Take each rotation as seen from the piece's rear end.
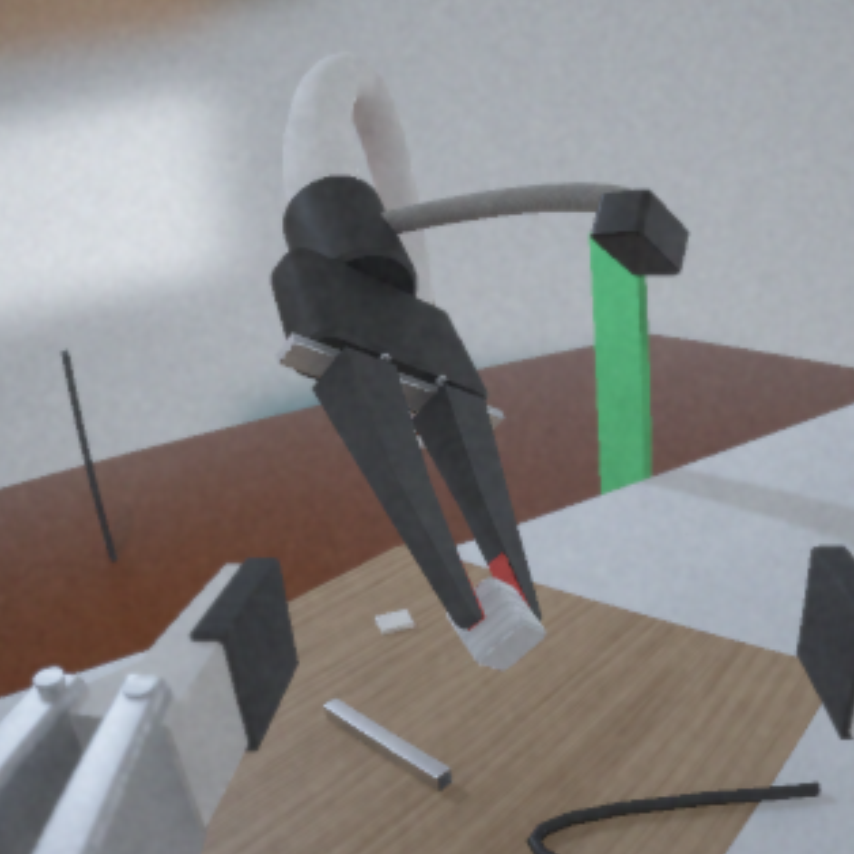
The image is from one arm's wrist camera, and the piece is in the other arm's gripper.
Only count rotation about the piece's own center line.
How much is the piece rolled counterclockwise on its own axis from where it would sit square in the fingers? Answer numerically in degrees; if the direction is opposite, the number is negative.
16.0
